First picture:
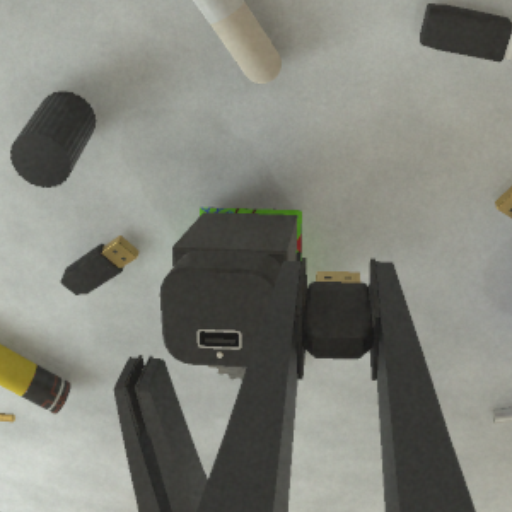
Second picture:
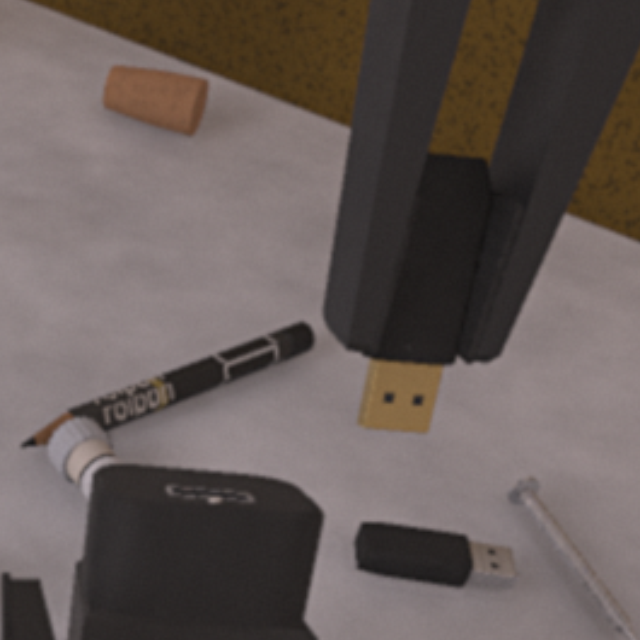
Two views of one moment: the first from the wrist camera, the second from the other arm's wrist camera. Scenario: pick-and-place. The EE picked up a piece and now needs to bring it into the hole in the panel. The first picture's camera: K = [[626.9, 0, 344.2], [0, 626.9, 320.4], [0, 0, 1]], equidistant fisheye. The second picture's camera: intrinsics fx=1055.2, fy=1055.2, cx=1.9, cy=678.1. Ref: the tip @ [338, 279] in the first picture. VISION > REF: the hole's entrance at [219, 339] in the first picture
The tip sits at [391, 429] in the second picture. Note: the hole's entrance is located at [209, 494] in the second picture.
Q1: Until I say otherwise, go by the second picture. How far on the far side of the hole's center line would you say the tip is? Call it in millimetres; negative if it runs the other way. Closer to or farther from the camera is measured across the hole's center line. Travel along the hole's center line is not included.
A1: 33.0
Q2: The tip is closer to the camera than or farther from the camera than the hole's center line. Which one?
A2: farther
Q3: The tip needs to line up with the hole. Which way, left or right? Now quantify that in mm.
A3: 28.0 mm left
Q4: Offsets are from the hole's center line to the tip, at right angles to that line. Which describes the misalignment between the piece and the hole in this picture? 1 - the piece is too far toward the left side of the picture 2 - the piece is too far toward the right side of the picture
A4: 2
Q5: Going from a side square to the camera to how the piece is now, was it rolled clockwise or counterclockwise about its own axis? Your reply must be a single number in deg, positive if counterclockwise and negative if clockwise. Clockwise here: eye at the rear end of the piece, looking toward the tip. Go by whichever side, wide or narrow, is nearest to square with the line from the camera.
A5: 21
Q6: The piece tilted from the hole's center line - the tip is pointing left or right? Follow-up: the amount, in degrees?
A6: 0°
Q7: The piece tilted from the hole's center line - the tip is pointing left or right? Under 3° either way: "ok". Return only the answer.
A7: ok
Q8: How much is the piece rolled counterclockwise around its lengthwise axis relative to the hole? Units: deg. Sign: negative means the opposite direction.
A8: 2
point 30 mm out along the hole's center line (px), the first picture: [199, 386]
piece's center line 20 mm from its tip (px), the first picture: [337, 305]
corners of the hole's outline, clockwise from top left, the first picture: [199, 331], [238, 332], [239, 347], [199, 345]
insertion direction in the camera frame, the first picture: [-0.01, -0.39, 0.92]
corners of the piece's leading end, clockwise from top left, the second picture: [355, 424], [419, 430], [428, 434], [363, 428]
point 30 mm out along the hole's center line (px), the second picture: [240, 300]
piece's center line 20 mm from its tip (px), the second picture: [417, 313]
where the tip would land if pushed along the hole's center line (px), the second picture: [380, 482]
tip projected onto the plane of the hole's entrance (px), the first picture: [338, 268]
